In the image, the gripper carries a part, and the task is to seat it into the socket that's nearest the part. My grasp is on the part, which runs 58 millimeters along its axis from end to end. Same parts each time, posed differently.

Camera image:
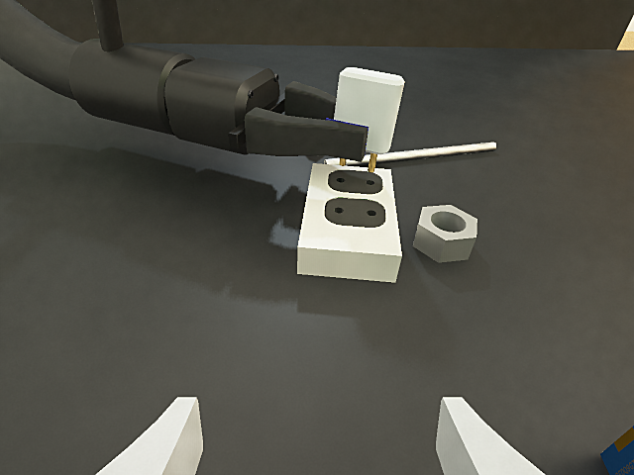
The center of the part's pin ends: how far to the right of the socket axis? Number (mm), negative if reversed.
-0.4
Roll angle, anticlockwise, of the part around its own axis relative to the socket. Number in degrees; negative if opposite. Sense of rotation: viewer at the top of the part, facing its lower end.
-14
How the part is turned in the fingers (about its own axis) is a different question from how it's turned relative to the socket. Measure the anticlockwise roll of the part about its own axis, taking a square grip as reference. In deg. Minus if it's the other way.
3
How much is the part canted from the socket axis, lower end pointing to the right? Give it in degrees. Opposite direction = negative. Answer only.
-3
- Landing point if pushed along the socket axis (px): (355, 177)

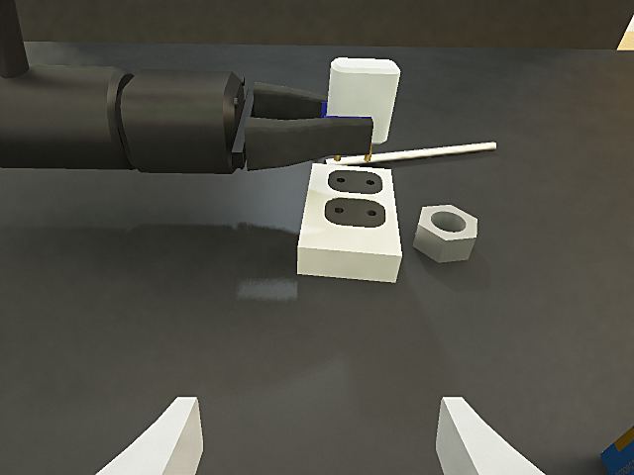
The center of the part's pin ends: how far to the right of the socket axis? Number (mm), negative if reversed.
-3.6
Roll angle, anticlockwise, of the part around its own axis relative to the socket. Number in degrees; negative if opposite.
11
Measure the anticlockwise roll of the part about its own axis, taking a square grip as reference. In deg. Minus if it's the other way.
4
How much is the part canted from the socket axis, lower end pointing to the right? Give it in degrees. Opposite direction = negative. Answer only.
-2
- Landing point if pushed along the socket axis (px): (349, 180)

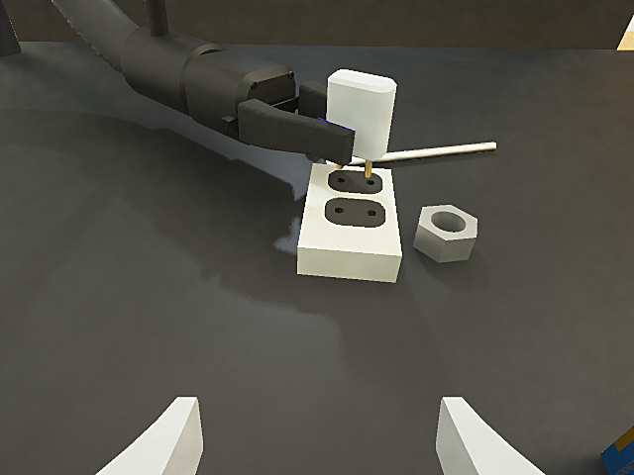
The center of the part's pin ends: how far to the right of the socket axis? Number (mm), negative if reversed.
-2.0
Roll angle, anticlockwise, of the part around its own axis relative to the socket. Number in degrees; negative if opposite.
-24
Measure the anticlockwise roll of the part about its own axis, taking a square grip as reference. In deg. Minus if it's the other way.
10
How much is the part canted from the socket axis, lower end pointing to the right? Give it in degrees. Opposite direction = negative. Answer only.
1
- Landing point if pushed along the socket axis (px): (352, 183)

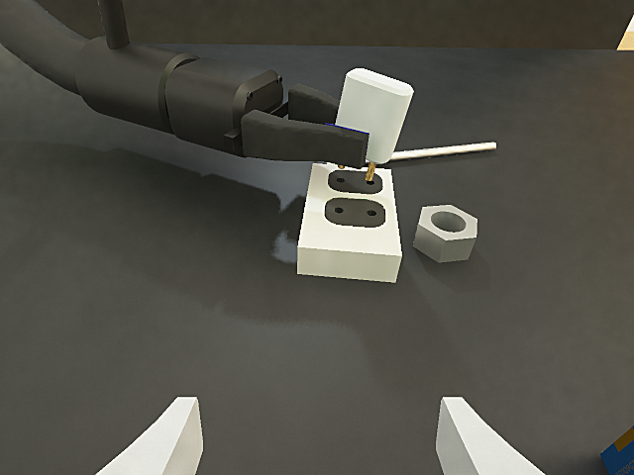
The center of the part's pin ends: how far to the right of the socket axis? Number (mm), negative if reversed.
-1.1
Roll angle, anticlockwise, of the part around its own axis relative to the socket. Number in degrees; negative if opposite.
-25
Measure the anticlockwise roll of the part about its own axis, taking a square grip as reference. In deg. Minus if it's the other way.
-4
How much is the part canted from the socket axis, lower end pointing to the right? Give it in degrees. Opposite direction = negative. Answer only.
-8
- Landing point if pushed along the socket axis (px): (353, 185)

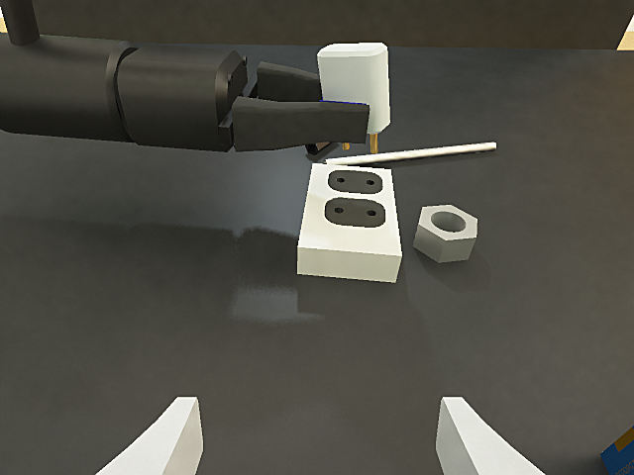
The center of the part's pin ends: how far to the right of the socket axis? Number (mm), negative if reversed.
0.6
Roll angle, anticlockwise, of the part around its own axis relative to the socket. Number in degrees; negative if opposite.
-27
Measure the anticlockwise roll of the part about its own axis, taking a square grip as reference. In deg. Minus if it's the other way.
-27
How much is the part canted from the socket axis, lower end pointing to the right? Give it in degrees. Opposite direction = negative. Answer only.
11
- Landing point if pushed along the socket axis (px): (355, 183)

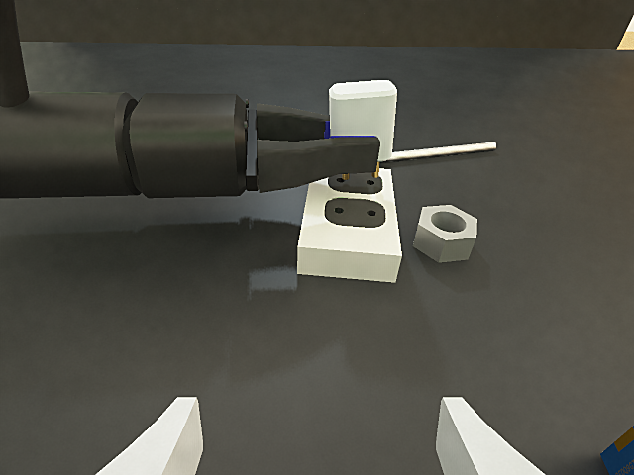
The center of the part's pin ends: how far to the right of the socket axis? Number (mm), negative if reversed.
3.0
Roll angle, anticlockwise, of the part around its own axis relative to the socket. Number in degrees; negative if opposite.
8
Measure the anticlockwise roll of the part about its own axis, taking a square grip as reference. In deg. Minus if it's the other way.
-4
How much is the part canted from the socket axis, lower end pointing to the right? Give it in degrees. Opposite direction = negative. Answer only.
5
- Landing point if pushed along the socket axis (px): (359, 182)
